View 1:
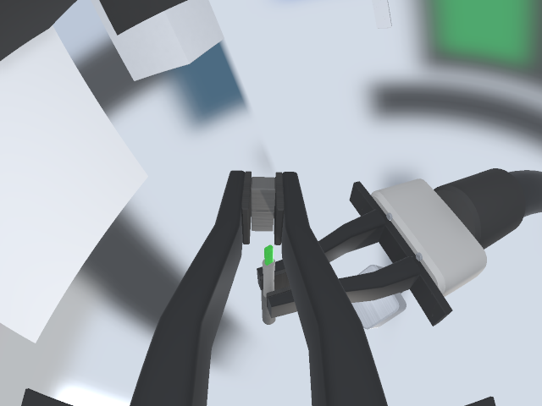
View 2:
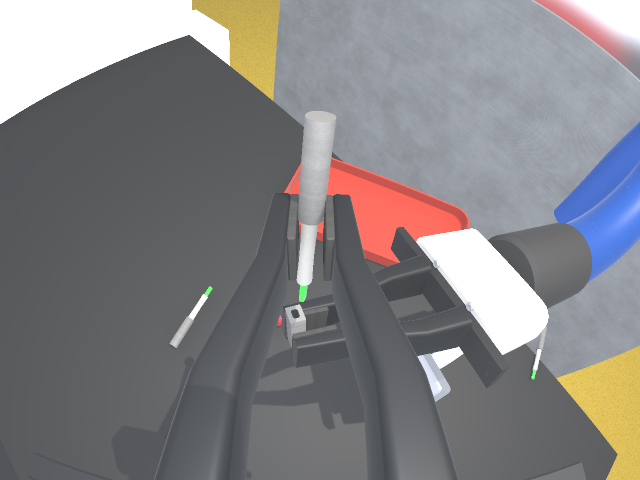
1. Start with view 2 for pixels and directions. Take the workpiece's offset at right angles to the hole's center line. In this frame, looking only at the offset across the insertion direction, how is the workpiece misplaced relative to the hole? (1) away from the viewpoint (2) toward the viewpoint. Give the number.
2
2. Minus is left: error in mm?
3.3 mm
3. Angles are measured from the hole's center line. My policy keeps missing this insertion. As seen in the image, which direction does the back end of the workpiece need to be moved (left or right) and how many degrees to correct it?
Left, 4 degrees
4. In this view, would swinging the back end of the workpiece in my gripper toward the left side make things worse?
No
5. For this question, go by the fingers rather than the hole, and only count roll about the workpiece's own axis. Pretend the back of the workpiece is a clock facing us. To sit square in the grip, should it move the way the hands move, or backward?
It should move backward, 18°.
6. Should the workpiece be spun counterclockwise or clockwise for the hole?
Counterclockwise
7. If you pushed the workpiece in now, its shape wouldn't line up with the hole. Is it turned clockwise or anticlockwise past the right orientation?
It's turned clockwise past it.
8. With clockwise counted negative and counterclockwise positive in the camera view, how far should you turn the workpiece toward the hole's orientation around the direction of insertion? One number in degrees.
+37°
